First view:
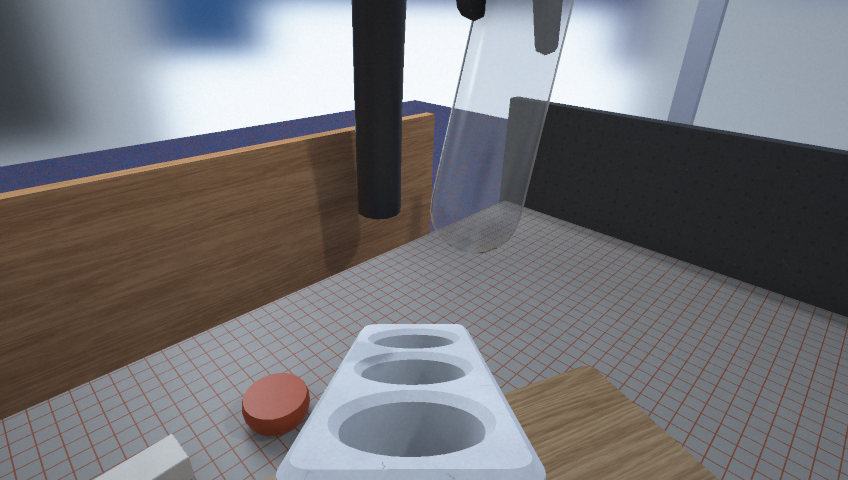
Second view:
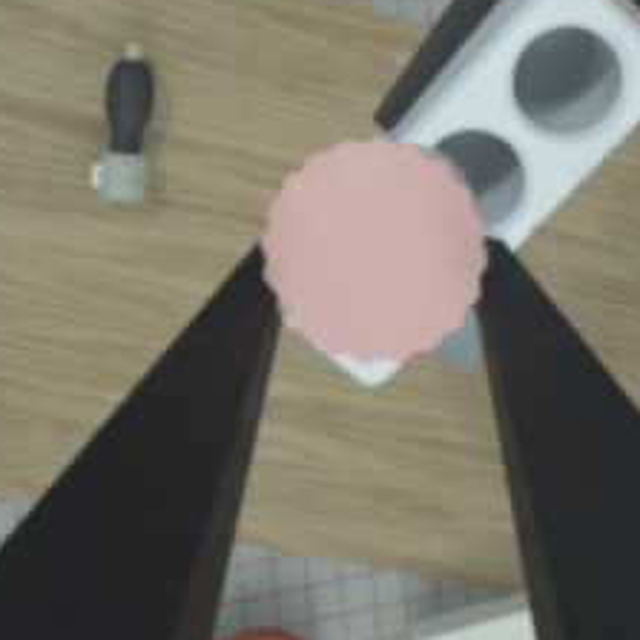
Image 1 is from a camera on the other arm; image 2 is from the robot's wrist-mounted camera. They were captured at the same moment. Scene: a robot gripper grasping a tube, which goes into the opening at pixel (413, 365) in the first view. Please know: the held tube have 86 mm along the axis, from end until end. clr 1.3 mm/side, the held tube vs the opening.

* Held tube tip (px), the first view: (465, 252)
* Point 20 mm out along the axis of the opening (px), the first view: (412, 290)
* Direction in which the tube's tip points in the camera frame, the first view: [-0.22, 0.97, 0.10]
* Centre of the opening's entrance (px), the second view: (472, 183)
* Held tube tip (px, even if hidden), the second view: (417, 199)
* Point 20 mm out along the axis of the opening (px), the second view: (478, 208)
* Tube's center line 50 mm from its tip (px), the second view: (397, 223)
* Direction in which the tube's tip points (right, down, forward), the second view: [0.11, -0.03, 0.99]
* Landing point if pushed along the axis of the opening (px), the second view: (414, 163)
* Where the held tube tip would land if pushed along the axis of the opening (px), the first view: (465, 359)
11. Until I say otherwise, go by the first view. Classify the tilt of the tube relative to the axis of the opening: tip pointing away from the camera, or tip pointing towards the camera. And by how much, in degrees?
Away, 5°
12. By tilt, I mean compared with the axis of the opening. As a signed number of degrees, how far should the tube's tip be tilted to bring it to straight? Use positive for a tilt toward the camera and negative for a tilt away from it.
+5°
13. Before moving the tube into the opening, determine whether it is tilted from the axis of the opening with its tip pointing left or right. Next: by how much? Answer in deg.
Left, 13°
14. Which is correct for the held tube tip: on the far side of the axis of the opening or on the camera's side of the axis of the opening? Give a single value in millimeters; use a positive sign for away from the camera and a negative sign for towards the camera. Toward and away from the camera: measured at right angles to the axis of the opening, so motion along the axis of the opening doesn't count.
+6.4
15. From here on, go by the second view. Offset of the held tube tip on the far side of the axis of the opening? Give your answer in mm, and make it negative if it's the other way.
-8.0
